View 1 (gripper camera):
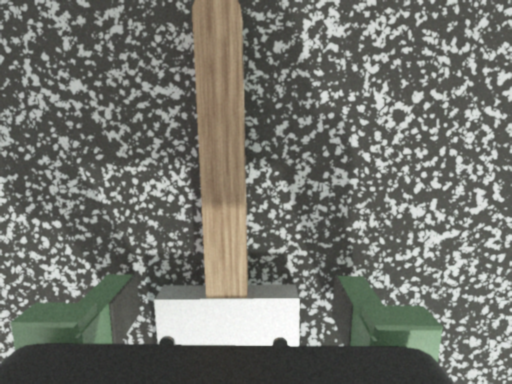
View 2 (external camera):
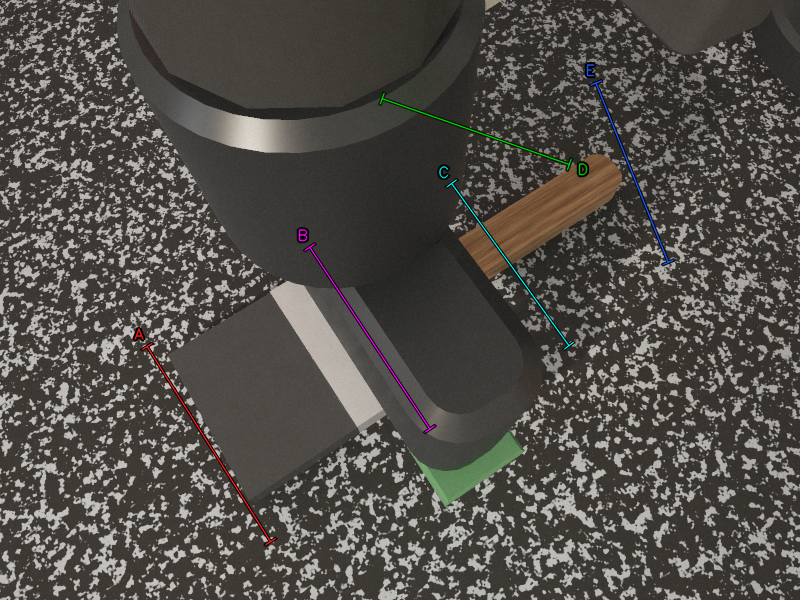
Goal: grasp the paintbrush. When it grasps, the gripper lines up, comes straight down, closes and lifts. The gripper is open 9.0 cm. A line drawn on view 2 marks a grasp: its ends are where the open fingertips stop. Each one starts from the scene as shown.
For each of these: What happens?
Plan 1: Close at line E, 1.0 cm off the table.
It slips out as the fingers close.
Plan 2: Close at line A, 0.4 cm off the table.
It's held firmly, and lifts cleanly.
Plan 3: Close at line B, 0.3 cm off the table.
It's held firmly, and lifts cleanly.
